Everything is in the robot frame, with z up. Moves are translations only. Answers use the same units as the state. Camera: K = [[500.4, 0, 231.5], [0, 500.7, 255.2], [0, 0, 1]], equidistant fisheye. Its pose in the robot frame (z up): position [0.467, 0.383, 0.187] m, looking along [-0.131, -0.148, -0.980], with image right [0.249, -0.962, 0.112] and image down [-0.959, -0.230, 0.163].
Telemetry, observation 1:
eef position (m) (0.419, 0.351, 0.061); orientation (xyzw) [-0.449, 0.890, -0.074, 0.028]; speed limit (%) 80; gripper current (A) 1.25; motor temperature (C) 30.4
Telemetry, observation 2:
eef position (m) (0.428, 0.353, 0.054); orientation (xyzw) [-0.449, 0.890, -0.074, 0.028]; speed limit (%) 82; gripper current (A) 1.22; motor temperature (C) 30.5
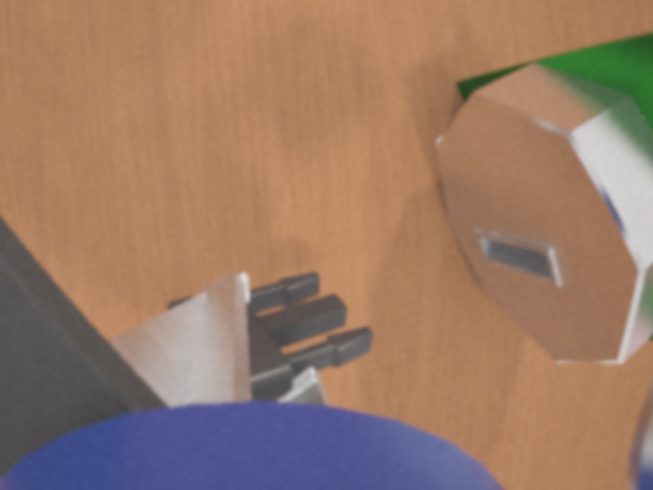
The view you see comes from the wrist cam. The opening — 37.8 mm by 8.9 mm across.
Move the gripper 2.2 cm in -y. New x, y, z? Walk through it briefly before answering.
Now at (0.428, 0.353, 0.054)
Move by (0.000, -0.022, 0.000)
x: 0.428 + 0.000 = 0.428
y: 0.353 - 0.022 = 0.331
z: 0.054 + 0.000 = 0.054
Answer: (0.428, 0.331, 0.054)

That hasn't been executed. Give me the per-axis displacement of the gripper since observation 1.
(0.009, 0.002, -0.007)

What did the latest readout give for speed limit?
82%
